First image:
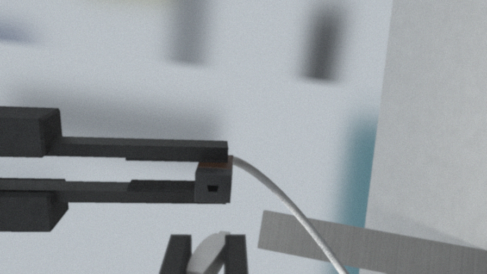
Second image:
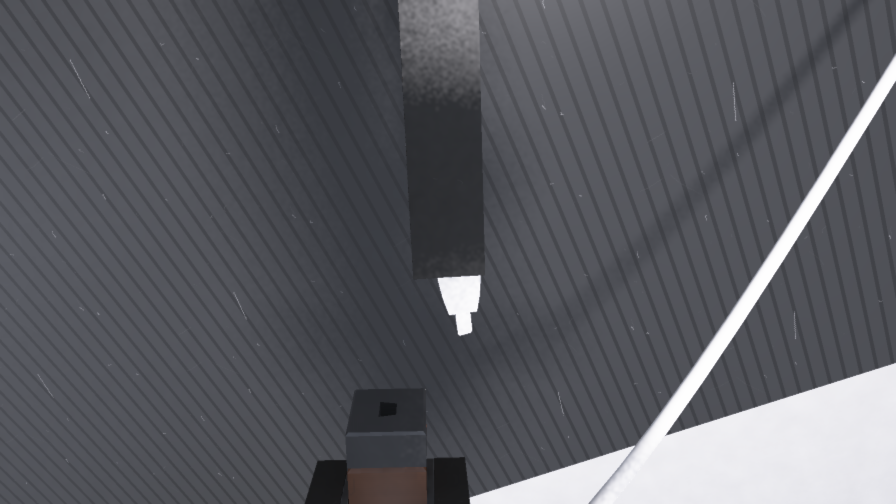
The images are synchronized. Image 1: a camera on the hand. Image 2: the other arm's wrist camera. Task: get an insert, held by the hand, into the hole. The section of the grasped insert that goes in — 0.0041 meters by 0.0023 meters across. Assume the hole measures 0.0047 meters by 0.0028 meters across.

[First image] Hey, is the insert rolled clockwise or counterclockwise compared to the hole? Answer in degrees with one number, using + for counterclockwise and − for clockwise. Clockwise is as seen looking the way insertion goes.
2
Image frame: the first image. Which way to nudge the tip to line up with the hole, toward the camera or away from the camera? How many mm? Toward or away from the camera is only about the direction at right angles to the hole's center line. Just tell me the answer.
toward, 12.1 mm
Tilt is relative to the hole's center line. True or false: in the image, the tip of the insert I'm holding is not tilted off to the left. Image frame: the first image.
True
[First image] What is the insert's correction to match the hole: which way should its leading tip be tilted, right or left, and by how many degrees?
Left, 14 degrees
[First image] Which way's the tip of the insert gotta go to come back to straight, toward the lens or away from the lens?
Toward
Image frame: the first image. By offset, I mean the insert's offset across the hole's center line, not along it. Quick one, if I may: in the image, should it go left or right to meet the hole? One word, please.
left
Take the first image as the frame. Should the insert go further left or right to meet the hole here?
left
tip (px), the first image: [225, 233]
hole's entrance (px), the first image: [212, 188]
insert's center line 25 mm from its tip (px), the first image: [202, 267]
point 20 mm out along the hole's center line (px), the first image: [207, 213]
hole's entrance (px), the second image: [387, 409]
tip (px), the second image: [464, 328]
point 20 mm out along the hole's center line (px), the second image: [384, 293]
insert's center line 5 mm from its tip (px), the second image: [461, 304]
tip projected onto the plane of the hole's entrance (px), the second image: [464, 388]
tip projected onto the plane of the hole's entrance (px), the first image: [227, 218]
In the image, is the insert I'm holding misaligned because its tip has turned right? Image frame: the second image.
Yes
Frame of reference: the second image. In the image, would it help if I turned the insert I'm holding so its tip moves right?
No
